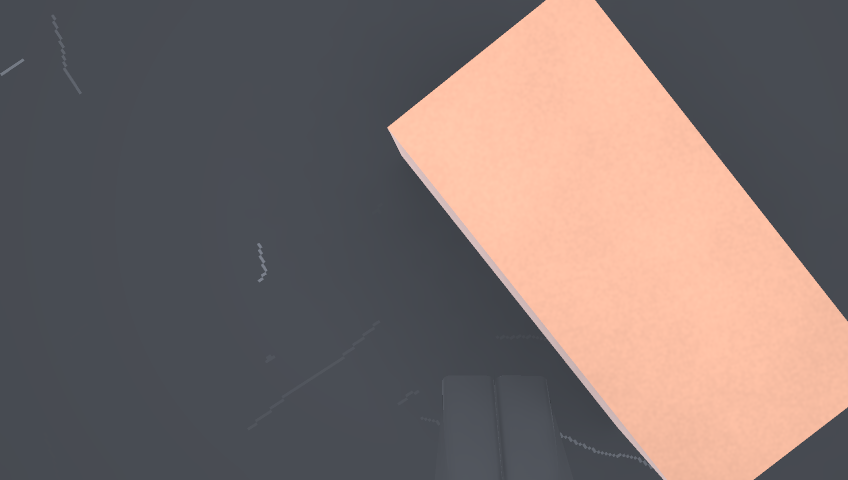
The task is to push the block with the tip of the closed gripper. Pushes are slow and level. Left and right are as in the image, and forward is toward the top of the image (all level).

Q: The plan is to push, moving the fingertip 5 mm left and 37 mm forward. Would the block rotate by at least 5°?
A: Yes

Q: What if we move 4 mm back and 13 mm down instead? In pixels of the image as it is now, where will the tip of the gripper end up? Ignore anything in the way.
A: (487, 399)

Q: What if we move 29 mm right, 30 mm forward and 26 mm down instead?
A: (628, 219)
